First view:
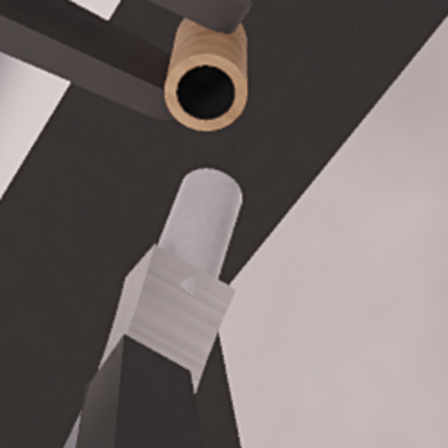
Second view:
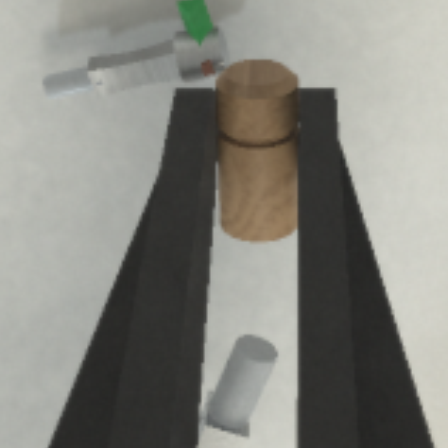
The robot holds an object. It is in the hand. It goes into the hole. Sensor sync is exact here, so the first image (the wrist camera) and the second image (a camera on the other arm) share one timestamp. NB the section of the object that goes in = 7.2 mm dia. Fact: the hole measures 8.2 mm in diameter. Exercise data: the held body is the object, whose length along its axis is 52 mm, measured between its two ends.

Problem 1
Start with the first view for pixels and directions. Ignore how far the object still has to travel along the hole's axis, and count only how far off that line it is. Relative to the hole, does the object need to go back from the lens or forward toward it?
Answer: Forward toward the lens, 1.9 mm.
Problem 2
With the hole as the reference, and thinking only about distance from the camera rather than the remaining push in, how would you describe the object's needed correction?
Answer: Closer to the camera
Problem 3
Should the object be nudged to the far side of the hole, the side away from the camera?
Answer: No
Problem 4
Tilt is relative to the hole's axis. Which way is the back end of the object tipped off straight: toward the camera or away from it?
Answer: The back end is tipped away from the camera.
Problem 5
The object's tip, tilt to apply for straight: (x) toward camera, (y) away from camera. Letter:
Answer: y
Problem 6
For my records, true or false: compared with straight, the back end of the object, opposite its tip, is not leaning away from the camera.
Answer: False
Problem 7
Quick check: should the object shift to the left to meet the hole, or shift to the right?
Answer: It should shift to the left.
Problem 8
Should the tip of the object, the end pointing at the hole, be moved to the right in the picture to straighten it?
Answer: No
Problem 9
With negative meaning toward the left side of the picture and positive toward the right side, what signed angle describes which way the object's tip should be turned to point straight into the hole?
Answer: -11.0°
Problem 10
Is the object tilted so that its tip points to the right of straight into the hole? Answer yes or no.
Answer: yes
